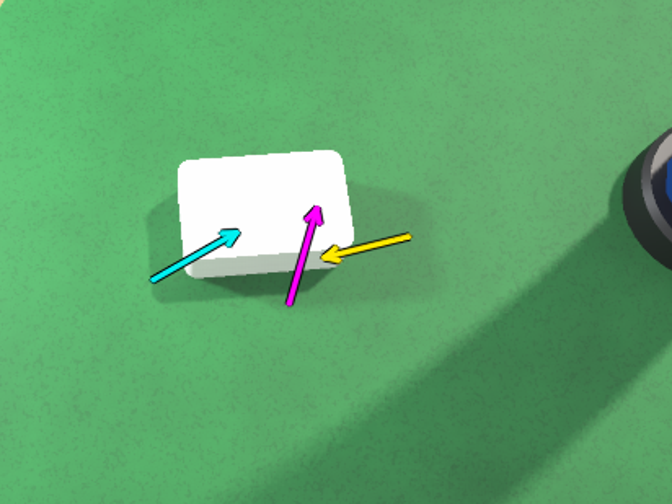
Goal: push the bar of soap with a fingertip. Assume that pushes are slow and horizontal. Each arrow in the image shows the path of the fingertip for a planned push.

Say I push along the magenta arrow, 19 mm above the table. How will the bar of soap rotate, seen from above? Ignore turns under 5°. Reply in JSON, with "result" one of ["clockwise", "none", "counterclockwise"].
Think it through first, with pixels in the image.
The push goes from (289, 303) to (316, 208).
In the image, it goes mostly up.
The center of mass is at (262, 214). Projected to the push's height, it's at (263, 209).
The push's line passes right of the center of mass.
Pushing up, right of the center of mass, turns it counterclockwise.
Answer: {"result": "counterclockwise"}
